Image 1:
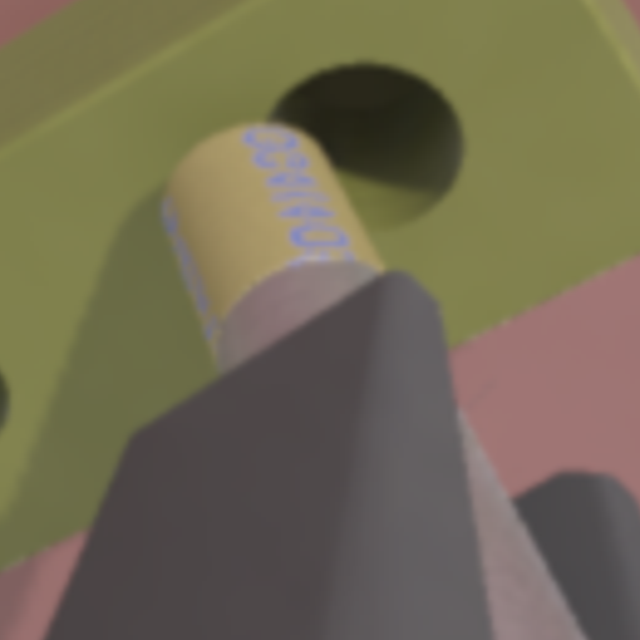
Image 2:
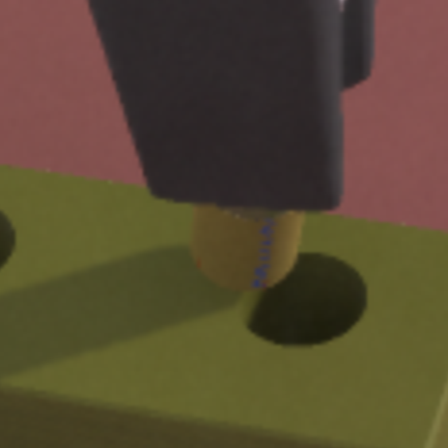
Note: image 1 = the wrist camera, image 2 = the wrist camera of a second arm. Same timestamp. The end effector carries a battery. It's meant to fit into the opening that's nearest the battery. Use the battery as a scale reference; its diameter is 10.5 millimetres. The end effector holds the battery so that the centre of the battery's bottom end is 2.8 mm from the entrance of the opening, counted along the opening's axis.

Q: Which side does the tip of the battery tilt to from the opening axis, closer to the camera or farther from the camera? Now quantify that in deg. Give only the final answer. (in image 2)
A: farther, 14.4 deg
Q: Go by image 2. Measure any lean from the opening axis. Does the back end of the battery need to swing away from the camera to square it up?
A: Yes
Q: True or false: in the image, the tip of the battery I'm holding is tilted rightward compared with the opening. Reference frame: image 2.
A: False
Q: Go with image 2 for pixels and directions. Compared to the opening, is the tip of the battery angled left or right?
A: Left.
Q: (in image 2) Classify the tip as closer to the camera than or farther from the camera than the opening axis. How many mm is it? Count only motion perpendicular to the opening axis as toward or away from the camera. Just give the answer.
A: farther, 5 mm
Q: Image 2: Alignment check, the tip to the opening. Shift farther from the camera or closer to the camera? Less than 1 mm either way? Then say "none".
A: closer
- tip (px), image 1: (245,192)
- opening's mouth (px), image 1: (362,151)
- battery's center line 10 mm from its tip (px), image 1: (292,295)
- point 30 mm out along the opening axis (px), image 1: (386,516)
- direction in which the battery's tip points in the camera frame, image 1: [-0.31, -0.55, 0.78]
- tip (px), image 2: (243,247)
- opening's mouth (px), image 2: (302,298)
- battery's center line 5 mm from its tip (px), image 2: (247,220)
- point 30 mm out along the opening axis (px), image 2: (279,62)
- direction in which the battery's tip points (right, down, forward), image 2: [-0.10, 0.37, 0.92]
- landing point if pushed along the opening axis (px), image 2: (245,267)
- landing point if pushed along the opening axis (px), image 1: (247,167)
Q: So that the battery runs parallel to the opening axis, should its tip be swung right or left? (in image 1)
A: right
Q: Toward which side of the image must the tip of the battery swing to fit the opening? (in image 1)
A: Right
